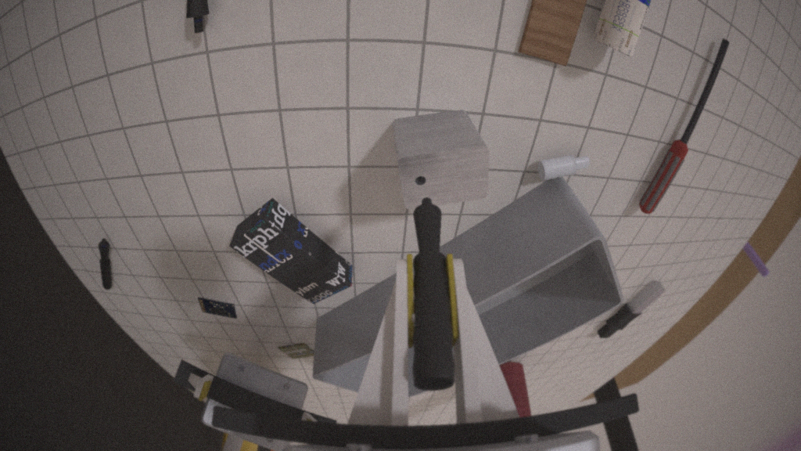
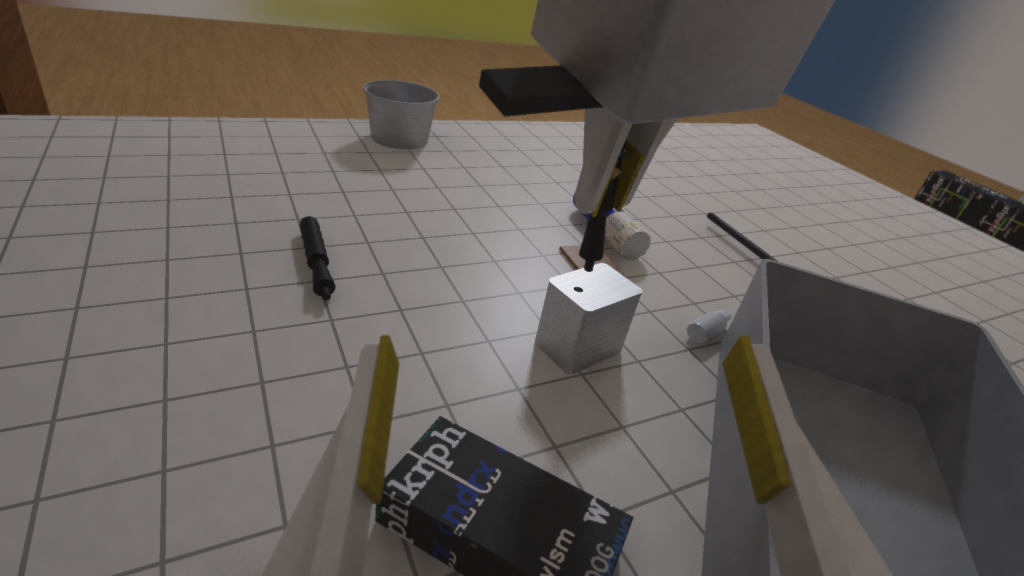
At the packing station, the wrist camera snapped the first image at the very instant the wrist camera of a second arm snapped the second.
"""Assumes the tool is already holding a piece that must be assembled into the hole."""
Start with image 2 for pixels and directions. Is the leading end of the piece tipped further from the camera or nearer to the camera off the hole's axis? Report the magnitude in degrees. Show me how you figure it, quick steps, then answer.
Leading end at (588, 269)
20 mm back along its center line: (595, 229)
If it were straight, that would be at (600, 228)
The difference has a component of 1.4 px nearer to the camera
At about 1.07 px/mm, that's 1.4 / 1.07 = 1.3 mm
Its tail end leans asin(1.3 / 20) = 4° that way, so its leading end points further from the camera
So: 4° further
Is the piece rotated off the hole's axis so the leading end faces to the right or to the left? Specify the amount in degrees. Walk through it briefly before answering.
Leading end at (588, 269)
20 mm back along its center line: (595, 229)
If it were straight, that would be at (600, 228)
The difference has a component of 4.0 px to the left
At about 2.47 px/mm, that's 4.0 / 2.47 = 1.6 mm
Its tail end leans asin(1.6 / 20) = 5° that way, so its leading end points to the right
So: 5° right
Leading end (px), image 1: (426, 201)
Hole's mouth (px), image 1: (420, 180)
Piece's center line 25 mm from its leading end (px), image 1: (429, 248)
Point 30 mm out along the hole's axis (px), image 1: (431, 231)
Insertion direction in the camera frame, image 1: [-0.08, -0.68, 0.73]
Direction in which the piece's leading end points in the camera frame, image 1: [0.03, -0.67, 0.74]
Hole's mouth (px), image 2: (578, 289)
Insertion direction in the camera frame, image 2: [-0.16, 0.82, 0.55]
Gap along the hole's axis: 11.4 mm
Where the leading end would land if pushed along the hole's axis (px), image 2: (582, 291)
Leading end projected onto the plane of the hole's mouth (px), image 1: (422, 184)
